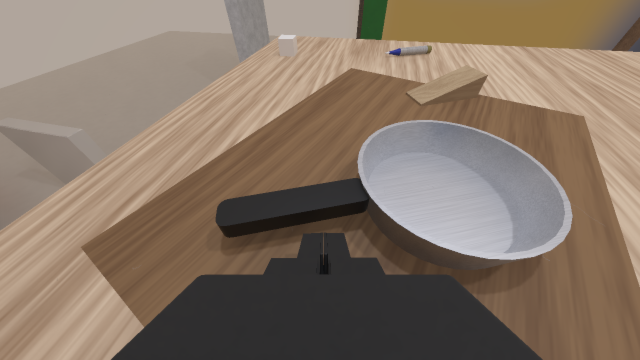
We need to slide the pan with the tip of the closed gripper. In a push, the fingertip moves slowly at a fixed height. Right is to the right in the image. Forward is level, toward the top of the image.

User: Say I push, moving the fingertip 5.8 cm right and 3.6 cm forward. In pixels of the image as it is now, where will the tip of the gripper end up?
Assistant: (401, 203)

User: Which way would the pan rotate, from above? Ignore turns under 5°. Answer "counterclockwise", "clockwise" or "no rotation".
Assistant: no rotation
